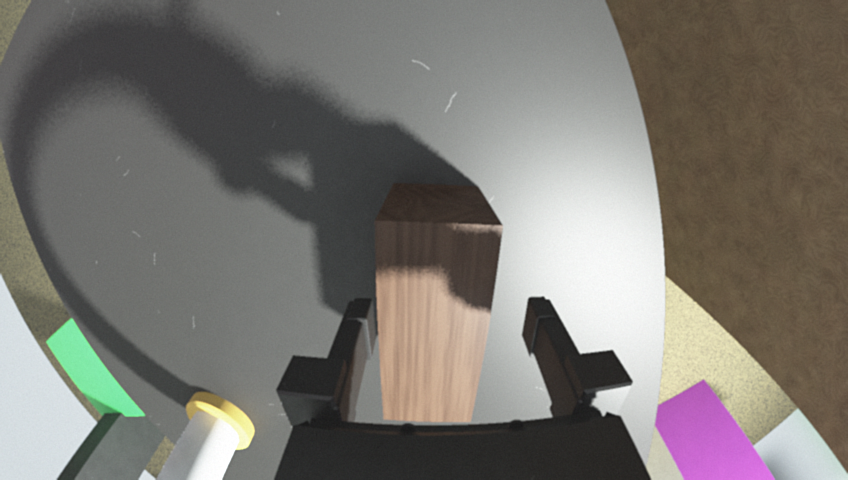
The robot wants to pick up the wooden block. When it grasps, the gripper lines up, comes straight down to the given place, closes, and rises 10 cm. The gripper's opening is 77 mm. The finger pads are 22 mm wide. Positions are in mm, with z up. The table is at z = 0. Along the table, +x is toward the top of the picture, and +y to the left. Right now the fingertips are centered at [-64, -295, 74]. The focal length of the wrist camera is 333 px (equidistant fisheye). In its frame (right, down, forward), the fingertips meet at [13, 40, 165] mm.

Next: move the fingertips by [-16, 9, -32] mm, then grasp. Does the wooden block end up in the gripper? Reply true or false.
true

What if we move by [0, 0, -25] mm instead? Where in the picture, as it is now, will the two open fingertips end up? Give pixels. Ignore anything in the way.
[381, 293] and [514, 292]

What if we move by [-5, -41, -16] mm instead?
[452, 310] and [580, 305]

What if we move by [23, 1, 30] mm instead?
[358, 314] and [548, 312]

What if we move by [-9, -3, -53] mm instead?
[391, 284] and [507, 283]

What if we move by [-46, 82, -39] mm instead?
[277, 333] and [380, 339]

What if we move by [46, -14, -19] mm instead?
[402, 219] and [551, 220]

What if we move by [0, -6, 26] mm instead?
[378, 352] and [549, 348]

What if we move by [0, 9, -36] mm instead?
[368, 284] and [495, 283]
